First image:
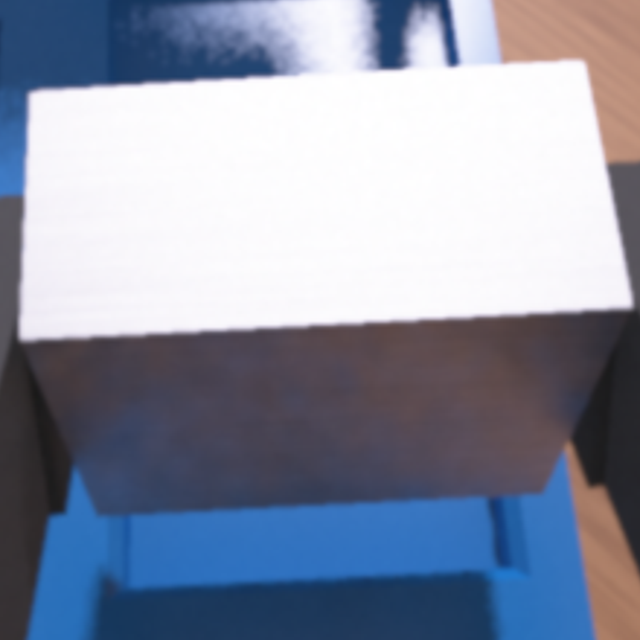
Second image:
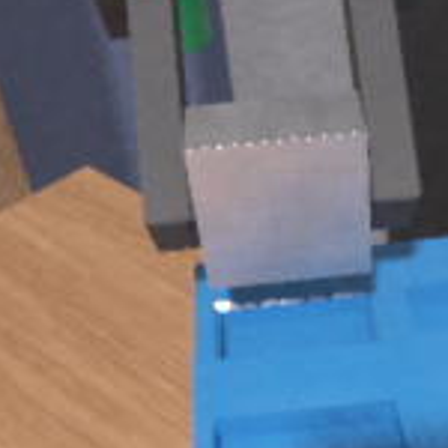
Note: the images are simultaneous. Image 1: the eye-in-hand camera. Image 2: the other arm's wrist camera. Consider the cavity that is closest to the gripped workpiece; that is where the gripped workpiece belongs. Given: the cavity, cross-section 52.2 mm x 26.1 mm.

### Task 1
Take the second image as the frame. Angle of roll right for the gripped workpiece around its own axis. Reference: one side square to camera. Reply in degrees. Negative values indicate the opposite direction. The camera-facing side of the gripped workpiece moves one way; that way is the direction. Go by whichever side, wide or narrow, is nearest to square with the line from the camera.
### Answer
0

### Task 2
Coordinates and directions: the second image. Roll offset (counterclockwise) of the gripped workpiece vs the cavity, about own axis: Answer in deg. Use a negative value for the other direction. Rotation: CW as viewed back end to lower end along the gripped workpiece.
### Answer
0

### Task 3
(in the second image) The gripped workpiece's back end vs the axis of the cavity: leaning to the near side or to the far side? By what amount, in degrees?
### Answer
0 degrees
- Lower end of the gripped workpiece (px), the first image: (312, 403)
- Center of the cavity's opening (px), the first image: (311, 479)
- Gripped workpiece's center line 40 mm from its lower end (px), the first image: (314, 241)
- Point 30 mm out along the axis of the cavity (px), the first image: (312, 395)
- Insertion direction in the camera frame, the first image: [0.04, 0.49, 0.87]
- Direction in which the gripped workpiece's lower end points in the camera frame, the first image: [0.04, 0.49, 0.87]
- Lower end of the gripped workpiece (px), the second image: (288, 256)
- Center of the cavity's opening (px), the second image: (295, 322)
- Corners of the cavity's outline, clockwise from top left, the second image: (219, 306), (365, 290), (375, 338), (220, 355)
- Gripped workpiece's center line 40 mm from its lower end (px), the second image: (276, 146)
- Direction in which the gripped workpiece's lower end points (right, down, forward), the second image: [0.06, 0.71, 0.70]
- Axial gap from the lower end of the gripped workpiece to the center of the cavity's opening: 27.8 mm
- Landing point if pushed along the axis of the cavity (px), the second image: (295, 322)
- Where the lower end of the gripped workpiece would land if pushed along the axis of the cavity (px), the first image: (311, 480)
